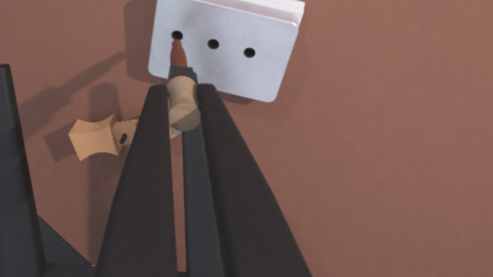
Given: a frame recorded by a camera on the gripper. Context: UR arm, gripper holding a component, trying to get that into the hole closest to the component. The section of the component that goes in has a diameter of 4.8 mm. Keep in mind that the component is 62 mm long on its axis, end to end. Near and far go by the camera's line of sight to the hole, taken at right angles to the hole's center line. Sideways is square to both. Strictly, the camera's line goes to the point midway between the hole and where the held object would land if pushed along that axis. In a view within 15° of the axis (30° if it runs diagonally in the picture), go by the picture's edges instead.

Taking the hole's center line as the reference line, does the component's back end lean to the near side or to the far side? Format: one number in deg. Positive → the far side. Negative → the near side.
-9

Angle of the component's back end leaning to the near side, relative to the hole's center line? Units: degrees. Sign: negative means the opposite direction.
9

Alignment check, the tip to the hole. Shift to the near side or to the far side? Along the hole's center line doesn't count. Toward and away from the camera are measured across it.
far side

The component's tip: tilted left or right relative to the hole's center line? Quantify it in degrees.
11° left

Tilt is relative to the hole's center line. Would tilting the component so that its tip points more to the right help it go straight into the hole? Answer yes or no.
yes
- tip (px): [176, 43]
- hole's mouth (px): [177, 35]
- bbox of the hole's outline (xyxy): [171, 30, 182, 40]
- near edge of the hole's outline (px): [178, 31]
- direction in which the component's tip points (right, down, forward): [-0.11, -0.51, 0.85]
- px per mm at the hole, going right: 2.0
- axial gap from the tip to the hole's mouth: 11 mm
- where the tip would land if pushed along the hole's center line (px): [181, 32]
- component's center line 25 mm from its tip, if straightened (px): [165, 72]
